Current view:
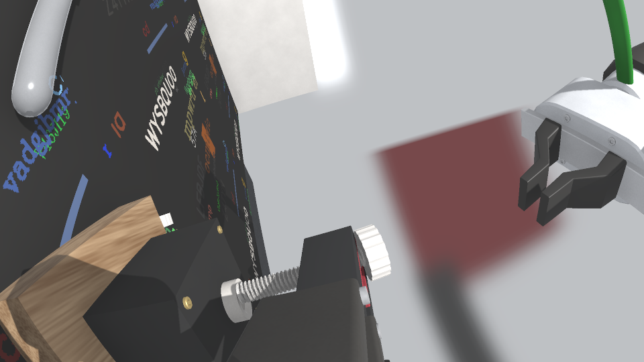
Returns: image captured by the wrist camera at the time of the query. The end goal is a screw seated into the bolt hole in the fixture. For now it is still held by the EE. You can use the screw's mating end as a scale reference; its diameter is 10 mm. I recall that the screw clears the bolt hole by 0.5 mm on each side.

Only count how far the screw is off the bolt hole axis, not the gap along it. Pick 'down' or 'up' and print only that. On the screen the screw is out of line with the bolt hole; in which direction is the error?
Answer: up

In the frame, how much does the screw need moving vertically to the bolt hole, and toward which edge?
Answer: 3 mm, toward the bottom edge

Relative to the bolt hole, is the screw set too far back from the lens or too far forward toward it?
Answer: Too far forward toward the lens, 9 mm.

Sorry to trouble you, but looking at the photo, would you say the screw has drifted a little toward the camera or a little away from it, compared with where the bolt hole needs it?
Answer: toward

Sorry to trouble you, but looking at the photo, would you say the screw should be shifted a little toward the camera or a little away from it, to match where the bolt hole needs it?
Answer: away
